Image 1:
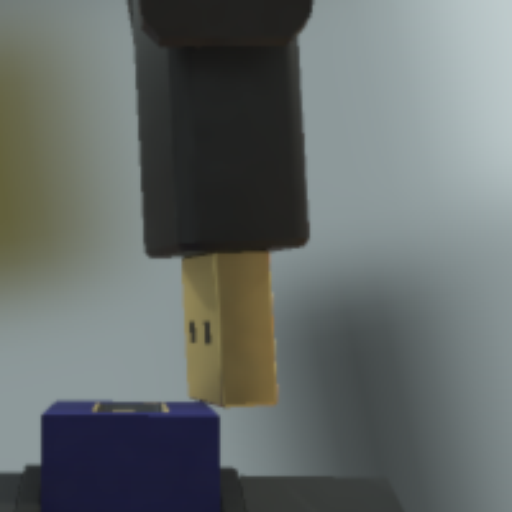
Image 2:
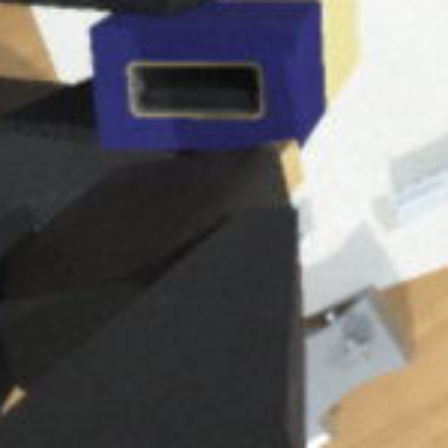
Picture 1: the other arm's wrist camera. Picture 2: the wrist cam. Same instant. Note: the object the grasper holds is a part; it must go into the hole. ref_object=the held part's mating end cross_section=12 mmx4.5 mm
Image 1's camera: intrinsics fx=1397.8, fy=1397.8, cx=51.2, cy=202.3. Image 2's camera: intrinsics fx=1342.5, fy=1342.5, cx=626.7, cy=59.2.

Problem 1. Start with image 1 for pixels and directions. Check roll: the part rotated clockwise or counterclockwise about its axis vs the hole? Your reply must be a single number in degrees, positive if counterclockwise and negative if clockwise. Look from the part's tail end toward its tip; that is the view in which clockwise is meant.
10
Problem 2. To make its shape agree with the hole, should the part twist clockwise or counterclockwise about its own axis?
clockwise
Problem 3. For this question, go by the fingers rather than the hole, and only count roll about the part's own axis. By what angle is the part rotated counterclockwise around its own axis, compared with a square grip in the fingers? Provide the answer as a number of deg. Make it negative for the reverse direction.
10
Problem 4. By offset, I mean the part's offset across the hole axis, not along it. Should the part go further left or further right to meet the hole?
left
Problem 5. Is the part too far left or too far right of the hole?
right
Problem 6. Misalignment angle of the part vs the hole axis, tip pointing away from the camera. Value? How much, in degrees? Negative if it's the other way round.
1
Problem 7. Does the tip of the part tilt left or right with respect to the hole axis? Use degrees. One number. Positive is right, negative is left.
3
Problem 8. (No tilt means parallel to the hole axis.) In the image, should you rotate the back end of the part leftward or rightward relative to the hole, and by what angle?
Rightward, 3°
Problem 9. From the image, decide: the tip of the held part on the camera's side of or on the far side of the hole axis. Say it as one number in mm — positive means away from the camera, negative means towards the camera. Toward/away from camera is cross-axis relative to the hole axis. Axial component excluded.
5
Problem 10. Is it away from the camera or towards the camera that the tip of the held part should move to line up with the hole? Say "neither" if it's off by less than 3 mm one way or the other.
towards
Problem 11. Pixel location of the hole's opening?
(130, 407)
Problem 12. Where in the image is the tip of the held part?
(231, 401)
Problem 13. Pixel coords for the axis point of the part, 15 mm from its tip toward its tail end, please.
(221, 216)
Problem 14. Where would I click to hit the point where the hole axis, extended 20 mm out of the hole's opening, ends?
(131, 152)
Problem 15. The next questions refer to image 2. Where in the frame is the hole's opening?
(196, 89)
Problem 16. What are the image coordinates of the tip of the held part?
(243, 168)
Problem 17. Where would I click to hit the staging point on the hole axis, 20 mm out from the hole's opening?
(126, 158)
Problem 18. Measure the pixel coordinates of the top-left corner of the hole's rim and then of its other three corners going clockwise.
(130, 64), (258, 66), (261, 114), (134, 113)
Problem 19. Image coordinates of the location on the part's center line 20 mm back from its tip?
(176, 237)
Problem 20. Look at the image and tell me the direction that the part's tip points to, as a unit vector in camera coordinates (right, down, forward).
[0.01, -0.22, 0.98]
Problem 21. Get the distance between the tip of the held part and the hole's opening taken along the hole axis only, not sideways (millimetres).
0
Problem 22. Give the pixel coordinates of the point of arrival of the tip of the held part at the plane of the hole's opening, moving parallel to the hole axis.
(243, 167)
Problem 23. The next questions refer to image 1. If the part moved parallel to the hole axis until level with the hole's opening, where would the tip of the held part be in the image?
(231, 406)
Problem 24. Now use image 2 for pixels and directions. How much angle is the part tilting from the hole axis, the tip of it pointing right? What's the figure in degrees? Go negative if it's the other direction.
1
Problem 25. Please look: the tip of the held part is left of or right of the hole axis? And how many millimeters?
4 mm right
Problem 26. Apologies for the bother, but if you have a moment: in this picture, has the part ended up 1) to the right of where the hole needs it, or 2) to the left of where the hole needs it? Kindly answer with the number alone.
1
